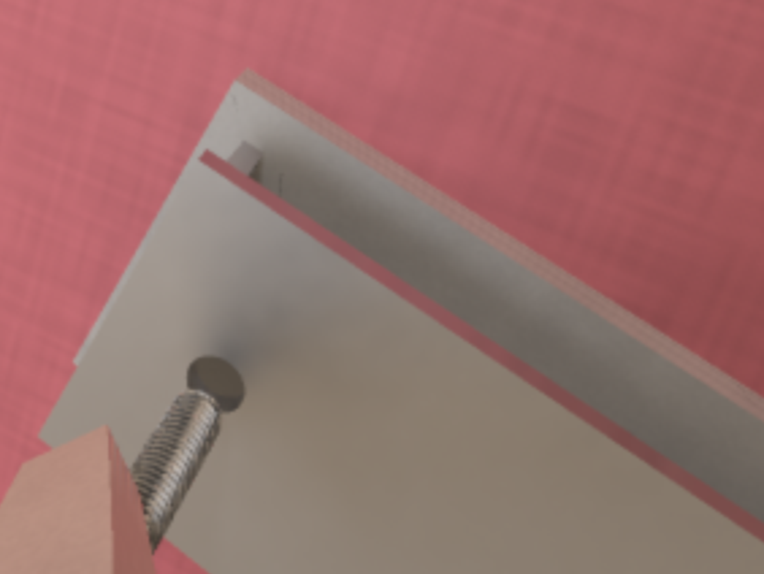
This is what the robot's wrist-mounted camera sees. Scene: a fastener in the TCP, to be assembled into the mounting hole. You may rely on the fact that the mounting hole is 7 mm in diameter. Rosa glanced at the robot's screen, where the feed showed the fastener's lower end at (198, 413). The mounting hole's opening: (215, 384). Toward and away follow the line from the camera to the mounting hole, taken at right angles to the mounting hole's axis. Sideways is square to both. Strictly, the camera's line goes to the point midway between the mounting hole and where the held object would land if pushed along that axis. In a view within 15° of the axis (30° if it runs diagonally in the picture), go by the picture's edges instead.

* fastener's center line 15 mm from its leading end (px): (146, 500)
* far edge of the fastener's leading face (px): (187, 432)
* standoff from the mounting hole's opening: 4.7 mm
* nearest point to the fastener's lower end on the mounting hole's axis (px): (201, 408)
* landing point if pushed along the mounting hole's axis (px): (211, 389)
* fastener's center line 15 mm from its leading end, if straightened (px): (147, 502)
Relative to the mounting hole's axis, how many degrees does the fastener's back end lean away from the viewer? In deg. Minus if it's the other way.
-1
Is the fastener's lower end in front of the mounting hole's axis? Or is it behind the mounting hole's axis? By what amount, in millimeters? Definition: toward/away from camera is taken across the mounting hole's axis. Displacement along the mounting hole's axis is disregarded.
behind, 0.8 mm
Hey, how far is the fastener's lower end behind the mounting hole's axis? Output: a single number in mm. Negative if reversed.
0.8
